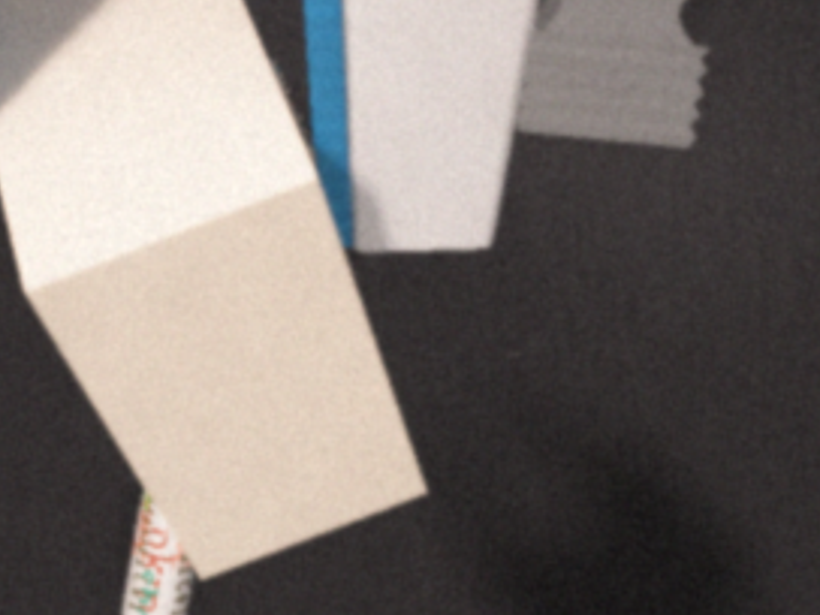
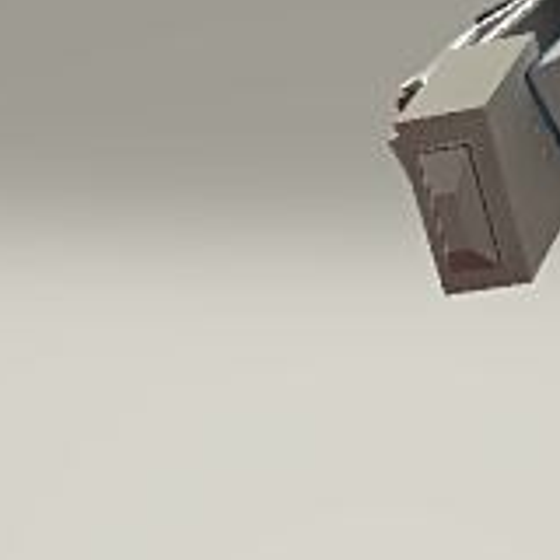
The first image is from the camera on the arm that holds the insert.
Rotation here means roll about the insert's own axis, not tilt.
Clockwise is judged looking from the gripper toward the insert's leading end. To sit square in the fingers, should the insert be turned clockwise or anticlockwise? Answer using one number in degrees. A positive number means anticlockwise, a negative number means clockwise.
-17

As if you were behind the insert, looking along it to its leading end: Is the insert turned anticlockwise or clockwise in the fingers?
anticlockwise

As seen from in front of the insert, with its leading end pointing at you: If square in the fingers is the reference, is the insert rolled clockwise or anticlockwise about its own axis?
clockwise
